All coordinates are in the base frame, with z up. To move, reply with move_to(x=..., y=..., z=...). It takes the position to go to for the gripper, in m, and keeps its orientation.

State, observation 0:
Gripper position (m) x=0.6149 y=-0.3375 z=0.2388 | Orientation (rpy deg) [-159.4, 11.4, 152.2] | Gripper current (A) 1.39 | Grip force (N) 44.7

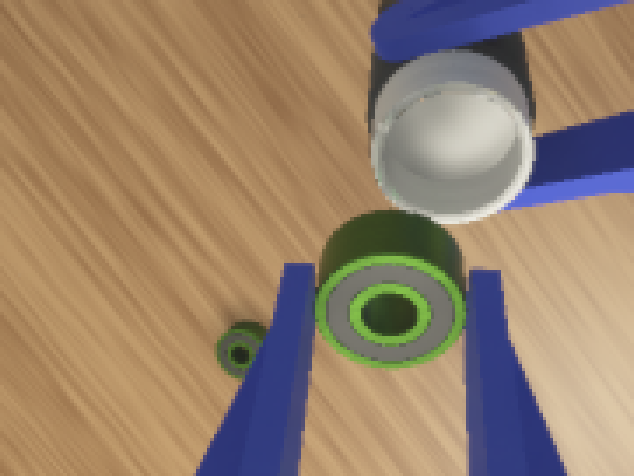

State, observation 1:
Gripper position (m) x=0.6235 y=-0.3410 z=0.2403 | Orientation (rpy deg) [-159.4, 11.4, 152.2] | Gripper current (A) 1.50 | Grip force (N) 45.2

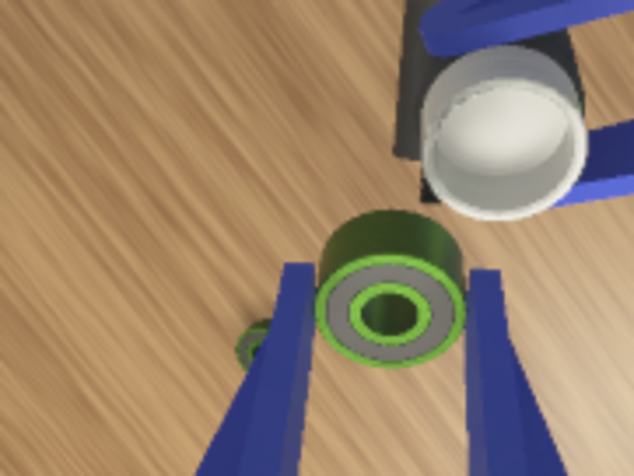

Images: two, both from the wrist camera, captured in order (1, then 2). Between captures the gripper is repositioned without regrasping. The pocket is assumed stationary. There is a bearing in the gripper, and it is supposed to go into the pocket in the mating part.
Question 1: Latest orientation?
[-159.4, 11.4, 152.2]

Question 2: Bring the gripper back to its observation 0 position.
move_to(x=0.6149, y=-0.3375, z=0.2388)

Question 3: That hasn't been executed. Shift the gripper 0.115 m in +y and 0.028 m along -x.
move_to(x=0.5955, y=-0.2260, z=0.2403)
